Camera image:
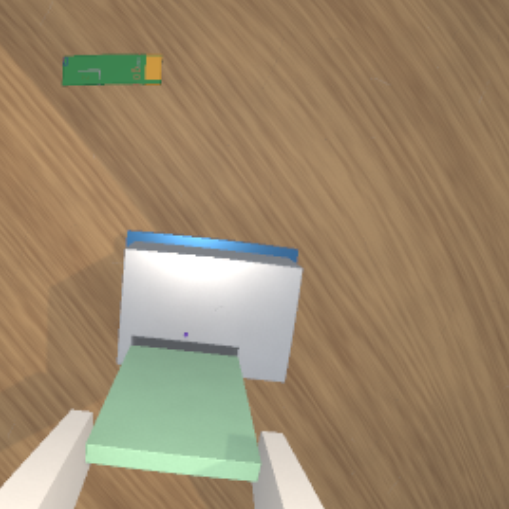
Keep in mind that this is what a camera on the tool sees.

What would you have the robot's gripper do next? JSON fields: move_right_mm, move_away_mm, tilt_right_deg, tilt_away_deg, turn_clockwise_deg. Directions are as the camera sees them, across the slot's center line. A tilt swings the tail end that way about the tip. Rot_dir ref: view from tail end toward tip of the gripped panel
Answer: {"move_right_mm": 0.0, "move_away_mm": 0.3, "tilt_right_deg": 0, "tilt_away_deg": 0, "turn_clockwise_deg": 0}
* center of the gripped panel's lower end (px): (183,356)
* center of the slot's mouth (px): (184,349)
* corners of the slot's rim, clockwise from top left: (132,336), (238,347), (235,363), (131,351)
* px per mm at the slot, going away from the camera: 2.3
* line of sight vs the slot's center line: 16.7 deg
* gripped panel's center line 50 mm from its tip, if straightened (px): (178,405)
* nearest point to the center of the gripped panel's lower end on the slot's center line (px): (183,357)
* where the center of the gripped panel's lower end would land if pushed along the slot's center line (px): (184,348)
